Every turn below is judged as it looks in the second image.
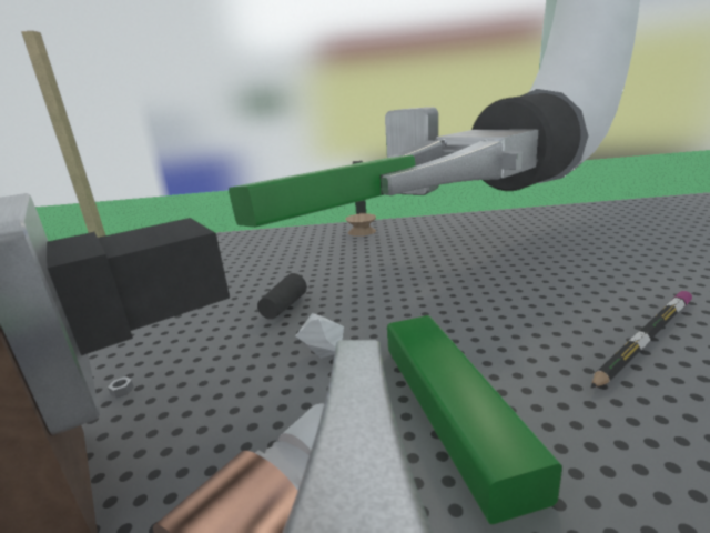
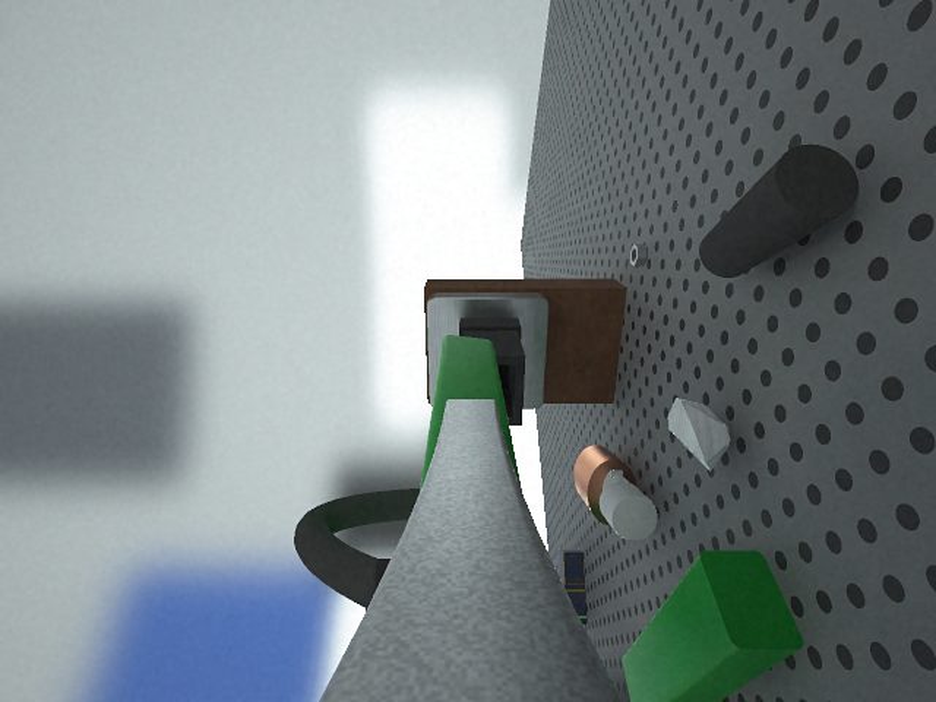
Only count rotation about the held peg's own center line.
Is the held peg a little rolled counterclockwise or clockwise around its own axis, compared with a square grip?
clockwise
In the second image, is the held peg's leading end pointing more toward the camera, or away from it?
away
